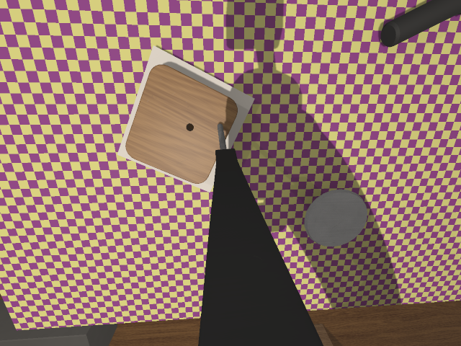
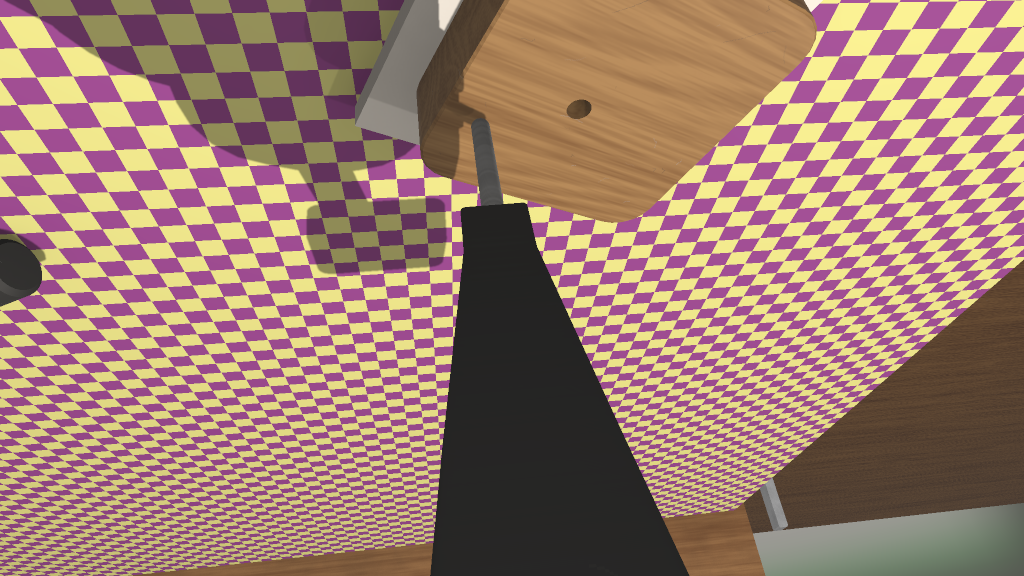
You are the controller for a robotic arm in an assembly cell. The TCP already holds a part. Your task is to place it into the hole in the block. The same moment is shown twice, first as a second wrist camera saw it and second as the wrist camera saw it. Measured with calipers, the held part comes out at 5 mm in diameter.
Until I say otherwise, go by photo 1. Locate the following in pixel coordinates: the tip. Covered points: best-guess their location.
(220, 125)
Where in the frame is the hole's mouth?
(189, 127)
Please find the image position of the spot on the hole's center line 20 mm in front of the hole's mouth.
(187, 129)
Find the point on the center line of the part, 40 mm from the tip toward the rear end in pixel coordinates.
(223, 147)
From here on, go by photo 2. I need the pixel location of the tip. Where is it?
(480, 126)
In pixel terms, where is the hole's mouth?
(579, 109)
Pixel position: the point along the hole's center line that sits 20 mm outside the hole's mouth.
(592, 162)
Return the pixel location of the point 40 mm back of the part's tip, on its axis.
(491, 200)
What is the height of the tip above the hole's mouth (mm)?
3.8 mm
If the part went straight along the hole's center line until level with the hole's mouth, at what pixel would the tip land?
(479, 116)
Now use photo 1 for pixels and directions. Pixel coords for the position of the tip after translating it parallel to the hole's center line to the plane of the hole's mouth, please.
(219, 125)
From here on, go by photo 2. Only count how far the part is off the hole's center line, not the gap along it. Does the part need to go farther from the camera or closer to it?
Farther from the camera, by 5.0 mm.
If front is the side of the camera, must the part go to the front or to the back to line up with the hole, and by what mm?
To the back, 5.0 mm.
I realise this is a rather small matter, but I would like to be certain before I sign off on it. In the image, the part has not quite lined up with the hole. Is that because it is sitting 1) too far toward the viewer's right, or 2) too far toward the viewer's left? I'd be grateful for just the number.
2
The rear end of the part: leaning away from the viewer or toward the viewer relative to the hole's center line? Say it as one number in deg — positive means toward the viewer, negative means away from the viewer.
19
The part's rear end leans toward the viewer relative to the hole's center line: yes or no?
Yes
